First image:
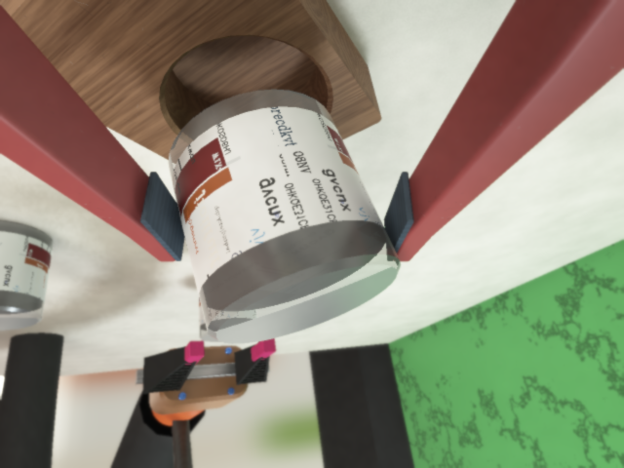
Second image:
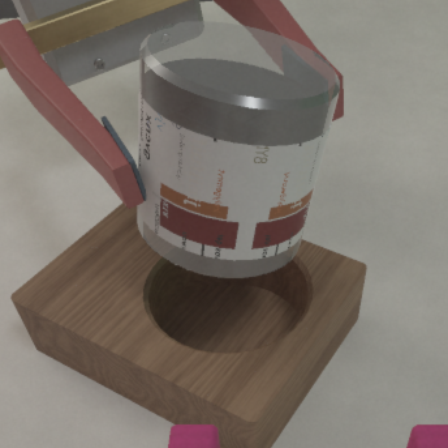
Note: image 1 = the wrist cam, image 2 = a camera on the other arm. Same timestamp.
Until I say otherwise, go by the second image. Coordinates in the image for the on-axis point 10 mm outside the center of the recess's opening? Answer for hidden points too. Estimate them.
(227, 269)

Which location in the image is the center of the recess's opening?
(228, 287)

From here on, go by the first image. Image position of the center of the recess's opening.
(249, 109)

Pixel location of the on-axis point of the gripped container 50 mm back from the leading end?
(297, 273)

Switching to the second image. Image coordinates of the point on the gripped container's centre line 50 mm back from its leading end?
(238, 97)

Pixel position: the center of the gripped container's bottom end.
(220, 229)

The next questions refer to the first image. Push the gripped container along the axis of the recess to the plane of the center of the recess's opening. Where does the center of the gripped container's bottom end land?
(249, 99)

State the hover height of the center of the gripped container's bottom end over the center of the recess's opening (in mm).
25.4 mm

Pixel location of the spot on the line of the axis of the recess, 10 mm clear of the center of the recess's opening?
(251, 128)

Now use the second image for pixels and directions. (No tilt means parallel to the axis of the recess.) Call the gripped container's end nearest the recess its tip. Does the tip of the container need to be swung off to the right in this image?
Yes.

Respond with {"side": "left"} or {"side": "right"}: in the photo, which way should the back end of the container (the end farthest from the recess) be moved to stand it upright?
{"side": "left"}

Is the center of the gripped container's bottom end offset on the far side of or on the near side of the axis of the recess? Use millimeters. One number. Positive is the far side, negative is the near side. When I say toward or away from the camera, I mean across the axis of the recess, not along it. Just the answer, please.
5.4

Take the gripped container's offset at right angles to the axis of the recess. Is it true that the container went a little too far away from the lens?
Yes

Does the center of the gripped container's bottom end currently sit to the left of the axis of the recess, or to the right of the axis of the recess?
Left

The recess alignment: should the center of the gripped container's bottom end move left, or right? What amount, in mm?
Right, 1.3 mm

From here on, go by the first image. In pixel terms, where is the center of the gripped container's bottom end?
(254, 151)

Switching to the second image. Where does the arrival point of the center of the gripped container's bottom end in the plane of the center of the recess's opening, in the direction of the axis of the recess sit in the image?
(224, 278)

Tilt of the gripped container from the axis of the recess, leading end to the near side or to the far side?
Near side

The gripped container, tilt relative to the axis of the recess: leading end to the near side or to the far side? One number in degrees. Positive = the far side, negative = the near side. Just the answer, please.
-4.7
